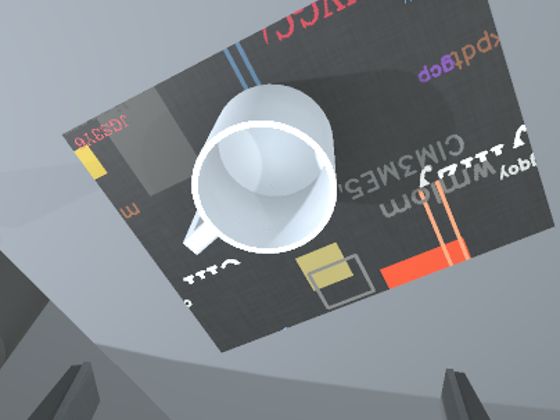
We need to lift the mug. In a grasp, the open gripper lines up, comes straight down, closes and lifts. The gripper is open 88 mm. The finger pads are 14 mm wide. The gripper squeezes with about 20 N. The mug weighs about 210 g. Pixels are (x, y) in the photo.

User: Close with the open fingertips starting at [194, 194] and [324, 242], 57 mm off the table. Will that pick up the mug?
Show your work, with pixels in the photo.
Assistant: Way in: clear.
The fingers overlap it by 22 mm from their tips.
Width at the pads: 66 mm
Once gripped, the pads press on it head-on.
Weight: about 210 g
Center of mass: [263, 167], 25 mm horizontally from the middle of where it's gripped
The pads can hold that.
Answer: Yes
